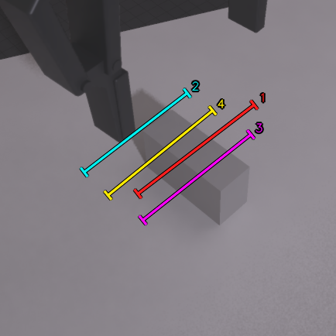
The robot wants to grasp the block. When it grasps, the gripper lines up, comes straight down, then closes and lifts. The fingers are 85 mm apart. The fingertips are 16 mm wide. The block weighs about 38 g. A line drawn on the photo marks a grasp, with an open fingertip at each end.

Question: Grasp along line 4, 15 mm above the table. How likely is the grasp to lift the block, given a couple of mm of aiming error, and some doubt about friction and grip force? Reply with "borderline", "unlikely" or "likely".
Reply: likely
